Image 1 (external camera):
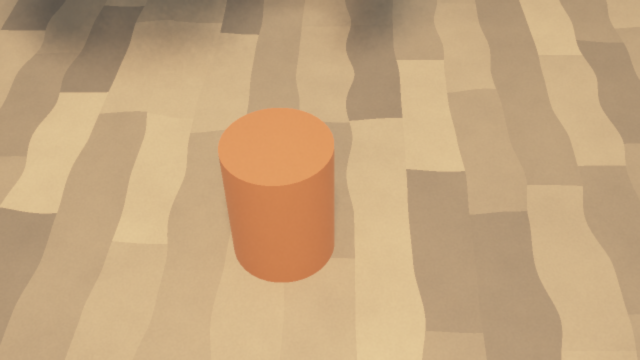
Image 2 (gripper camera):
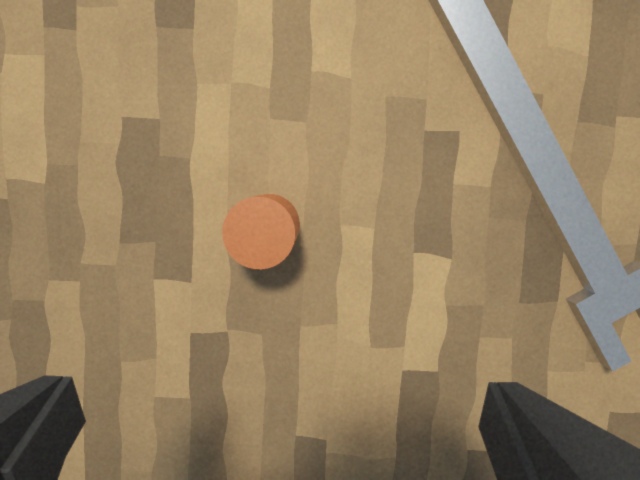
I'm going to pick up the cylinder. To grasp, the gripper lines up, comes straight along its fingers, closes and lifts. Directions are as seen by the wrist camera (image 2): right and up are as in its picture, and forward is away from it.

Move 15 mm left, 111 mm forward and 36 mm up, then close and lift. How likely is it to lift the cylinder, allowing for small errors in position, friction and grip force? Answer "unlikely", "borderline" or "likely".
unlikely

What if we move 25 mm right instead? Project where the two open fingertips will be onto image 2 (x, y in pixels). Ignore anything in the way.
[180, 398] and [583, 404]
